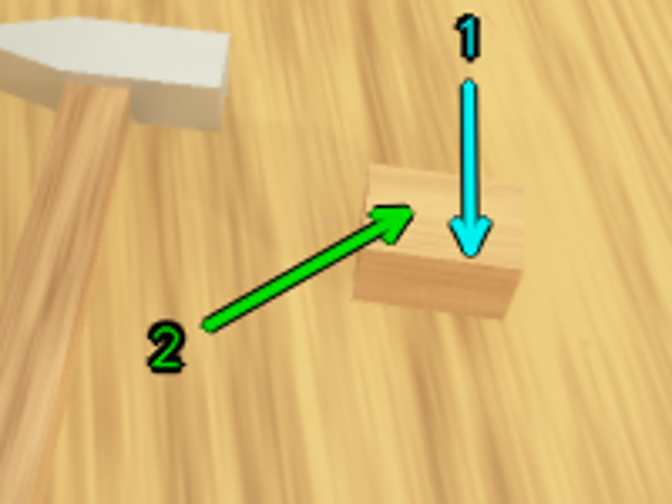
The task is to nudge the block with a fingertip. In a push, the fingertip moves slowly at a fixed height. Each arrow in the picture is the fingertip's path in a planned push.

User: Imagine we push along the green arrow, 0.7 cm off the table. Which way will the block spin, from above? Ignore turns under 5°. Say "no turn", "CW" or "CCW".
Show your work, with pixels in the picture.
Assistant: The push goes from (208, 325) to (405, 213).
In the picture, it goes mostly right.
The center of mass is at (437, 242). Projected to the push's height, it's at (433, 254).
The push's line passes above the center of mass.
Pushing right, above the center of mass, turns it clockwise.
Answer: CW
